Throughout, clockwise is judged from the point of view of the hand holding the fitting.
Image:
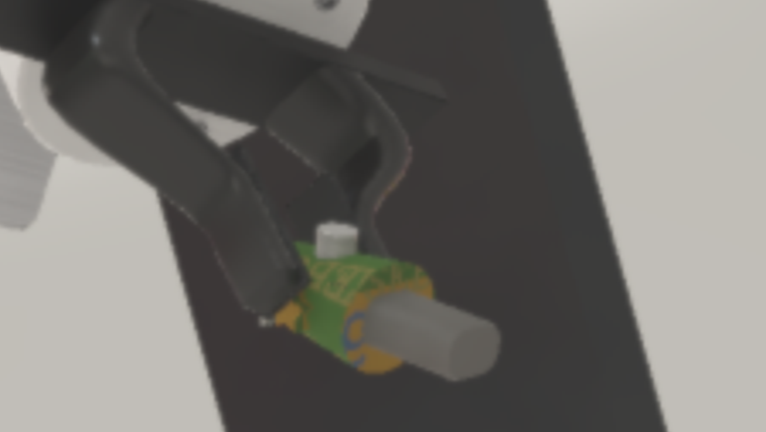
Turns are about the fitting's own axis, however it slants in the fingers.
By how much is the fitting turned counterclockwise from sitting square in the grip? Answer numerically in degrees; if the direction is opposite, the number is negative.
-19
